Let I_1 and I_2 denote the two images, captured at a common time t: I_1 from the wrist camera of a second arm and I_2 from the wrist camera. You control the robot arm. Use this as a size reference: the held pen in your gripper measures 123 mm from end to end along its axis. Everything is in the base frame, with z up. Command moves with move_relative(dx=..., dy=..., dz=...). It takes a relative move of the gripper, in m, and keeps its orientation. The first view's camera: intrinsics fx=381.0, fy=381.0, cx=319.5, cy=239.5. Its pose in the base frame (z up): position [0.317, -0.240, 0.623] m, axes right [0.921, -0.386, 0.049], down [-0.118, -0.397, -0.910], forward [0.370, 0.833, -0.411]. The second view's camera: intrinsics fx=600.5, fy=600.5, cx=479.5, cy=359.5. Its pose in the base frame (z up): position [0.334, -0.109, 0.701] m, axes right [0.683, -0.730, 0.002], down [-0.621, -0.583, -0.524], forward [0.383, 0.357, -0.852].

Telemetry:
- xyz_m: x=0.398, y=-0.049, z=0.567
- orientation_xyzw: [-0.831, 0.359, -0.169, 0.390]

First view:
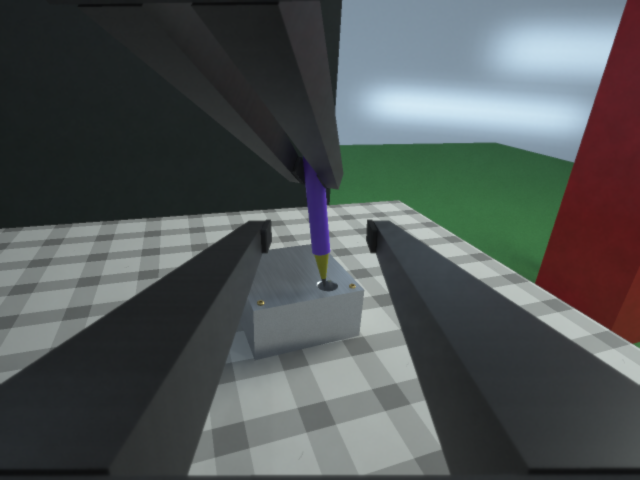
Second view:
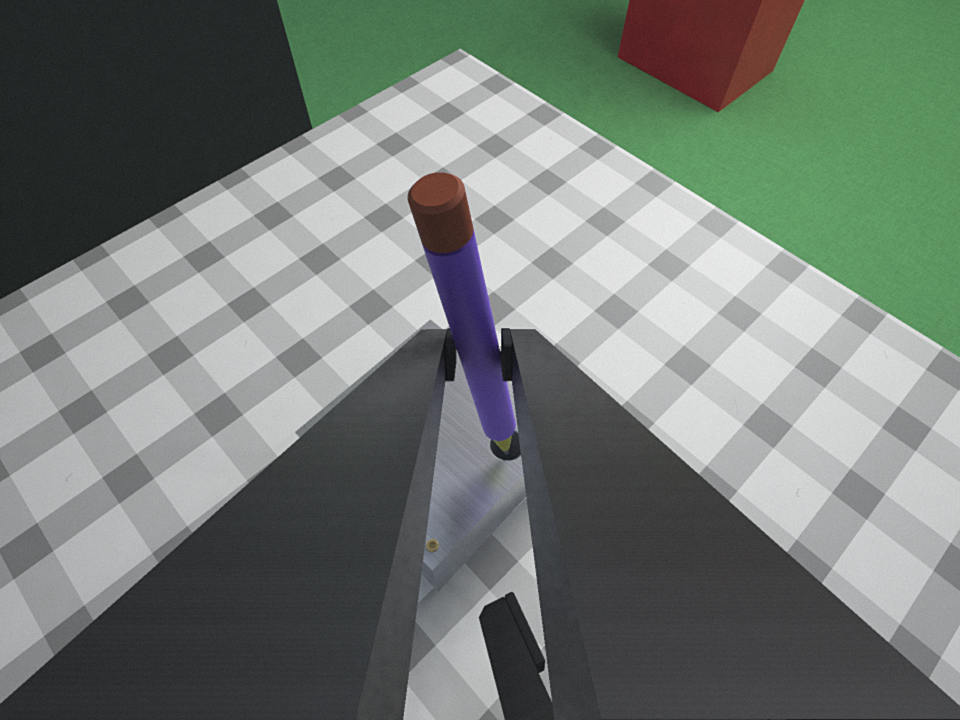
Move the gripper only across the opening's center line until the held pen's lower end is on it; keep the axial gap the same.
move_relative(dx=0.003, dy=0.003, dz=0.000)
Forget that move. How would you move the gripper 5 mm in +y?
move_relative(dx=0.000, dy=0.005, dz=0.000)
